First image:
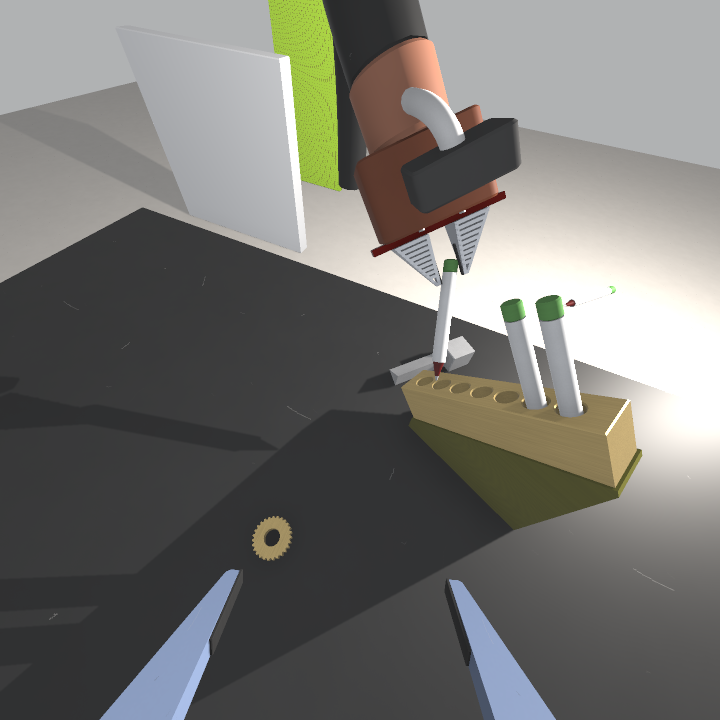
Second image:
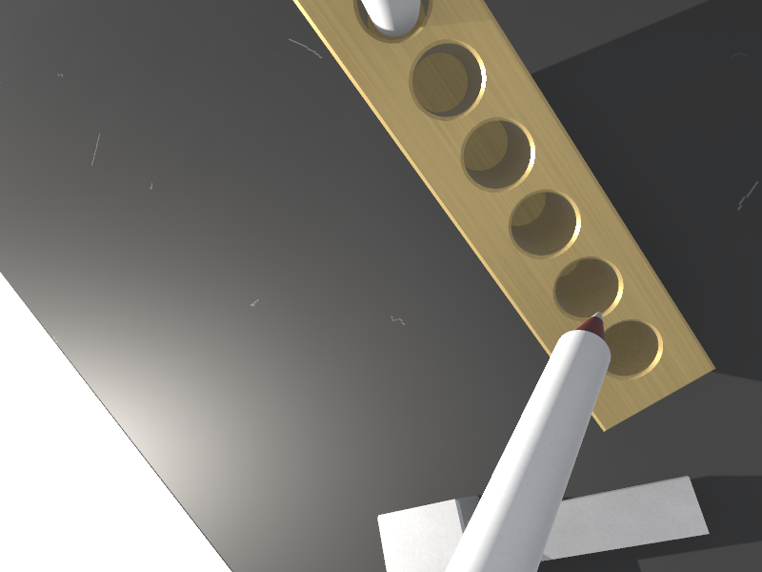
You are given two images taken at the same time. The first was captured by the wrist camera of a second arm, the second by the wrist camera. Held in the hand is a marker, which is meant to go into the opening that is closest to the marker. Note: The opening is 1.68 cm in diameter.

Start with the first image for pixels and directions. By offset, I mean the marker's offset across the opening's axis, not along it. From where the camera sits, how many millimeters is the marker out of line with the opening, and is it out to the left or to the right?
3.5 mm, to the left
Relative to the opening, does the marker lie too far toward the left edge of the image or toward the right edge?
It lies too far toward the left edge.
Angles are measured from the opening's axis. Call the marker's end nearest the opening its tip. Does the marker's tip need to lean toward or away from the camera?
It needs to lean away from the camera.
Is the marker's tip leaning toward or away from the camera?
It's leaning toward the camera.
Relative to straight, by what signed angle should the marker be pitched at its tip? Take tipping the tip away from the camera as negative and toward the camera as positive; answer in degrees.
-14°
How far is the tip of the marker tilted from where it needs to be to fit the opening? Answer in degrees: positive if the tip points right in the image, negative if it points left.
-26°
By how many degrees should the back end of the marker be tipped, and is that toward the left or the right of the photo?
26°, toward the left.
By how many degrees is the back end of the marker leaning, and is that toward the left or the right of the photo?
26°, toward the right.
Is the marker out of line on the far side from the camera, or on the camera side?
On the far side from the camera, 5.9 mm.
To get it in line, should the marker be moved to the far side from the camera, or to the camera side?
To the camera side, 5.9 mm.
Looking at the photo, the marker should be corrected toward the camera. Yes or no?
Yes
